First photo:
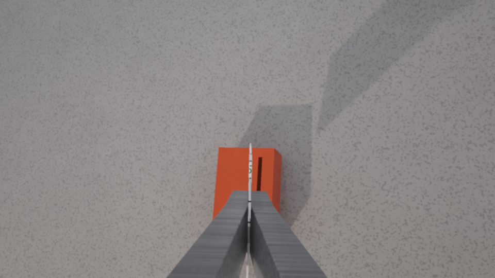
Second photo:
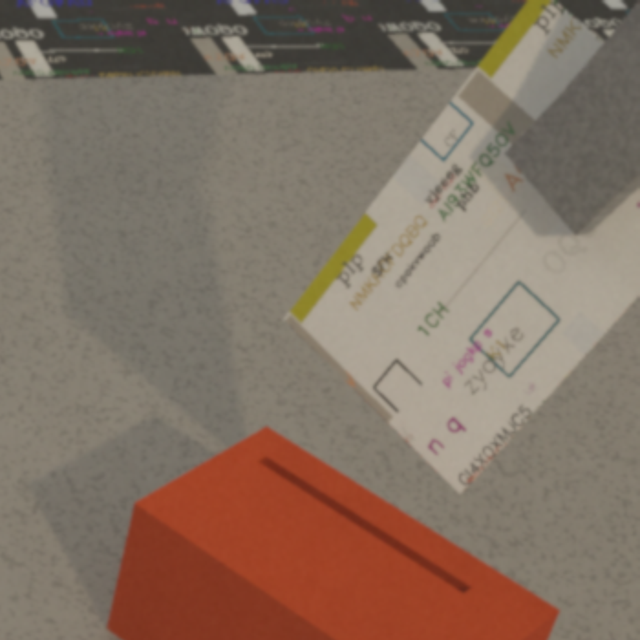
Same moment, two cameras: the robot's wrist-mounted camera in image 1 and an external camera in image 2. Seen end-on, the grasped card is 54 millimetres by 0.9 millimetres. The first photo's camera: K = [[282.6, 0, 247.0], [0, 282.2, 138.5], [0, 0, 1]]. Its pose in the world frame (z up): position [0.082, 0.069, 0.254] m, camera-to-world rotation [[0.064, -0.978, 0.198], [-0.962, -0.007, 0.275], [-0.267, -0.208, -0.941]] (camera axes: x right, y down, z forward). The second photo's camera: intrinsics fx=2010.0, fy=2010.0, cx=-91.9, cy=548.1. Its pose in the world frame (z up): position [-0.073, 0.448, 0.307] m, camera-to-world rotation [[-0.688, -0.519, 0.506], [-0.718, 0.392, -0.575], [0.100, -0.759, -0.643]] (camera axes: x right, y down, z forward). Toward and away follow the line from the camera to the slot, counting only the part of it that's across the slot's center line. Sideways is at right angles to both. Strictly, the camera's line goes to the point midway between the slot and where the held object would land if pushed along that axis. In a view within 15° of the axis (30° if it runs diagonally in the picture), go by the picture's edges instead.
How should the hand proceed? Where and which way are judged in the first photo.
Tilt the grasped card's tail end 14 deg to the left and 16 deg toward the top of the picture, pivoting on its tip. Move the grasped card 6.3 mm toward the bottom of the picture. Then guide it straight in.
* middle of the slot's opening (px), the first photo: (258, 193)
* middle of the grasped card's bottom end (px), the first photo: (249, 182)
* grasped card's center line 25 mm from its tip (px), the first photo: (249, 191)
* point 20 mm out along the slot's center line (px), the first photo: (251, 192)
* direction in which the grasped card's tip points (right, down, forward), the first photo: [0.01, -0.06, 1.00]
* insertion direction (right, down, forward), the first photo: [0.27, 0.21, 0.94]
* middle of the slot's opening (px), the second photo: (361, 522)
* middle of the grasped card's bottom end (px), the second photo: (370, 404)
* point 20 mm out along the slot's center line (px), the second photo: (384, 450)
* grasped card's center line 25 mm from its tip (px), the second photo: (442, 317)
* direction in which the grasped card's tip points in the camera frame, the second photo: [-0.46, 0.68, 0.57]
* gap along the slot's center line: 28.3 mm
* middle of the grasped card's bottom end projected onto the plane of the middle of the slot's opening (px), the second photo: (338, 508)
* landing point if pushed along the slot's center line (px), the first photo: (258, 184)
